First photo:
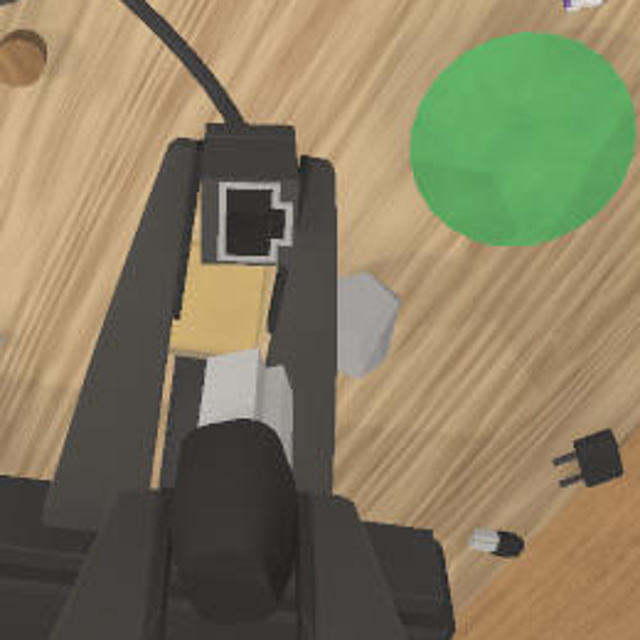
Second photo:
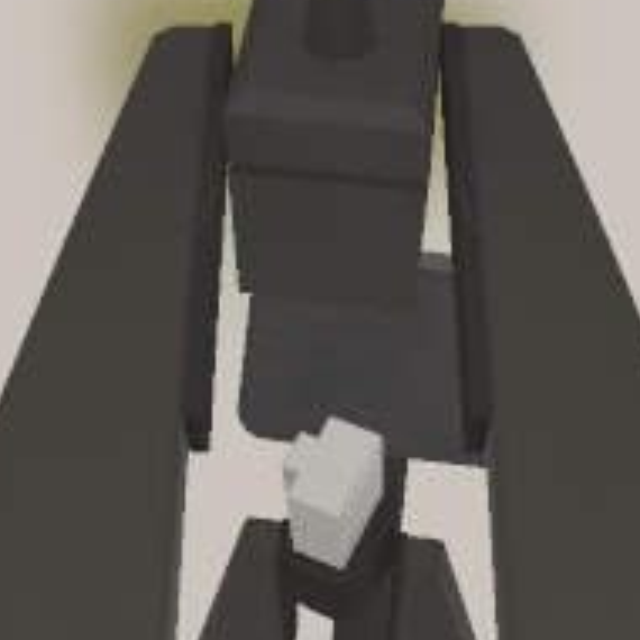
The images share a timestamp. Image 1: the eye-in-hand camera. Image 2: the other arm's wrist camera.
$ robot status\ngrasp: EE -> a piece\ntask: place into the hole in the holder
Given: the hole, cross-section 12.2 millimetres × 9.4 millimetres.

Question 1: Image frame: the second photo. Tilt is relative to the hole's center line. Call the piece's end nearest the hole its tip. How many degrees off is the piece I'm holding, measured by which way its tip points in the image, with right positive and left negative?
-2°

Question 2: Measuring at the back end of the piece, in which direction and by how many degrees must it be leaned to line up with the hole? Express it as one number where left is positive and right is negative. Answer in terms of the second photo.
+2°

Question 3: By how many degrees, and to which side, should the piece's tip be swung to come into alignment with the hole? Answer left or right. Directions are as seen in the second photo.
2 degrees, right

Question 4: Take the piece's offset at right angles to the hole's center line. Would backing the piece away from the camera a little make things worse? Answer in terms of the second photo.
No

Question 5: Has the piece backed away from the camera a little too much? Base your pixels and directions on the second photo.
No
